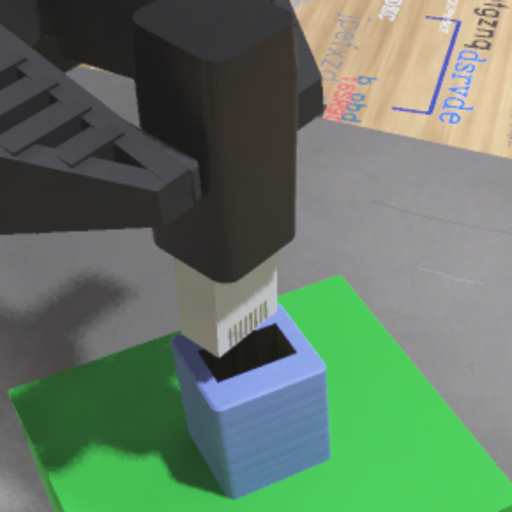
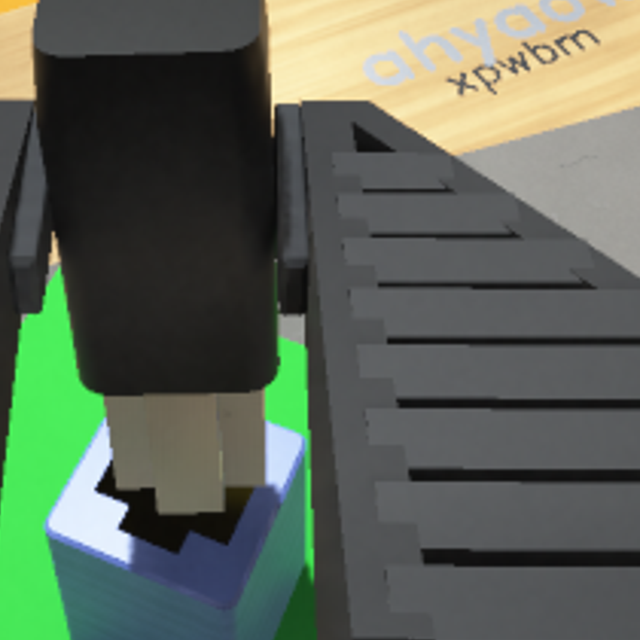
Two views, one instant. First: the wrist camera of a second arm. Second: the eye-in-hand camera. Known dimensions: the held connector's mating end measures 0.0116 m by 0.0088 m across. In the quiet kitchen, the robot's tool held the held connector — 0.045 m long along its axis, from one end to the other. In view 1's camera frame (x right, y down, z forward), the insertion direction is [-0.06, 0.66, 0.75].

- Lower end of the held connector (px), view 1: (229, 323)
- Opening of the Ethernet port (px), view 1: (247, 352)
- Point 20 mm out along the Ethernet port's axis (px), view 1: (232, 239)
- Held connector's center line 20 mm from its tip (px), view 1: (224, 207)
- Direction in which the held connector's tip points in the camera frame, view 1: [-0.14, 0.63, 0.76]
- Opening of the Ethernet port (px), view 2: (178, 481)
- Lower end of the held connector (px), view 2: (193, 452)
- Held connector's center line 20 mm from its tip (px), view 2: (176, 277)
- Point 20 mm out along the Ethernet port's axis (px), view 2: (163, 335)
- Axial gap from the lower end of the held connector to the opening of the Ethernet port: 6.0 mm
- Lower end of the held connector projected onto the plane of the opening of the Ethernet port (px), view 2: (196, 492)
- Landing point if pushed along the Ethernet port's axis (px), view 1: (234, 355)
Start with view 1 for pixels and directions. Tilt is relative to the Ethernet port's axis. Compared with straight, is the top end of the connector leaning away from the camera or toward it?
Toward
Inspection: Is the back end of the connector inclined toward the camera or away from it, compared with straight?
The back end is inclined 3° toward the camera.
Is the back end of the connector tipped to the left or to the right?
right
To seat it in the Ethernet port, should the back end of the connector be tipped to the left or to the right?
left
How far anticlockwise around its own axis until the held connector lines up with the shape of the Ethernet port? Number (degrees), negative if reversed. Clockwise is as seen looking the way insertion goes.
-24
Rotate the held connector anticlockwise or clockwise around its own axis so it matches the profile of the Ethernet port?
Clockwise
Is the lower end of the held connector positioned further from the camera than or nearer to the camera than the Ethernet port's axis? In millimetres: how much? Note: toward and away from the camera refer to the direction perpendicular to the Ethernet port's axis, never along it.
0.3 mm nearer
